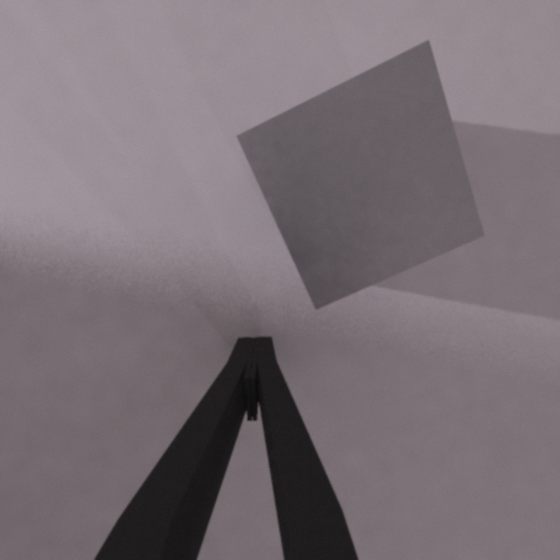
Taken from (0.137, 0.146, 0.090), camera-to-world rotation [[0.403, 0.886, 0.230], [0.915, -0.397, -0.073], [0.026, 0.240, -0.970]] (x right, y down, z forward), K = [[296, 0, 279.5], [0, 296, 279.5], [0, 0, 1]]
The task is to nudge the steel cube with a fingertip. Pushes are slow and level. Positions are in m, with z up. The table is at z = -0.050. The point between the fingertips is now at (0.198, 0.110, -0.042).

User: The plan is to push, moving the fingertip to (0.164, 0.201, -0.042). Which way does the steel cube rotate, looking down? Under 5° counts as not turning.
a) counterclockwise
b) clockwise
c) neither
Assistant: a
